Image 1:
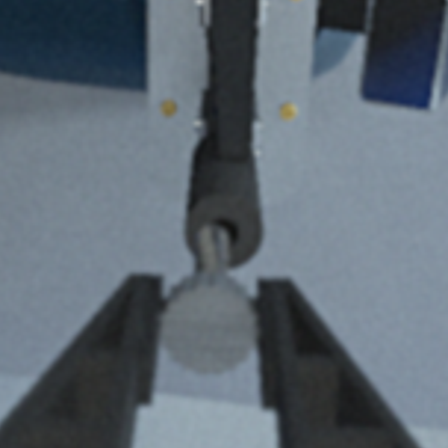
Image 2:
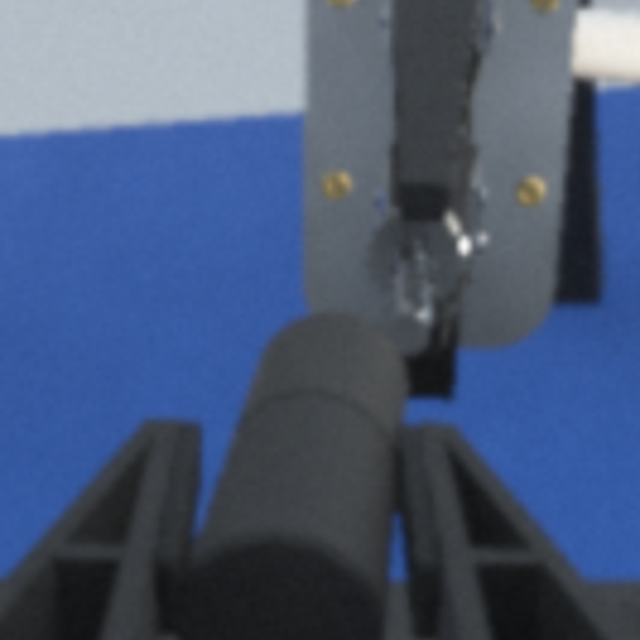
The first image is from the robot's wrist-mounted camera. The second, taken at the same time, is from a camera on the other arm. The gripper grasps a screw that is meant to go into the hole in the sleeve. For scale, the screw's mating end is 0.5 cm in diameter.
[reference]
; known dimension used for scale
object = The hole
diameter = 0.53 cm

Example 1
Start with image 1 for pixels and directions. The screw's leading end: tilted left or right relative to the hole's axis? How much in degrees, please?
0 deg
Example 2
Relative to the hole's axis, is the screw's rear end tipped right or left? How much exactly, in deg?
0 deg
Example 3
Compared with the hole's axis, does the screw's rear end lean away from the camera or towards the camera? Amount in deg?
0 deg
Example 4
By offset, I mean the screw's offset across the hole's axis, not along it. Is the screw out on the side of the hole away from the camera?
No
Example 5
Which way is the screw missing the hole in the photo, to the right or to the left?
It's missing it to the left.
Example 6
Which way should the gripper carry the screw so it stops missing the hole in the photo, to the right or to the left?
It should carry it to the right.
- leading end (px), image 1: (211,240)
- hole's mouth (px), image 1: (223,233)
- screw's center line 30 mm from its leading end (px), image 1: (208,329)
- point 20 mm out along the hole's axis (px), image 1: (223,279)
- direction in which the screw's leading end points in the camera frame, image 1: [0.02, -0.43, 0.90]
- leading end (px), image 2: (407,334)
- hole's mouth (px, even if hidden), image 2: (331,384)
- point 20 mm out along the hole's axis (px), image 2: (346,312)
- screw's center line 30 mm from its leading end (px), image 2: (416,250)
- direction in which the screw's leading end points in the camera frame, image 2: [-0.10, 0.42, -0.90]
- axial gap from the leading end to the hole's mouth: 20 mm
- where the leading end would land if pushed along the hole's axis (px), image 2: (399,408)
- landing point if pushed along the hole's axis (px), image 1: (212,197)
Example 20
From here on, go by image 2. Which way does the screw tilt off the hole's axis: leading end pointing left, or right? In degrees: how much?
0 deg
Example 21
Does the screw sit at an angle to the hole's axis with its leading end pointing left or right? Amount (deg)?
0 deg
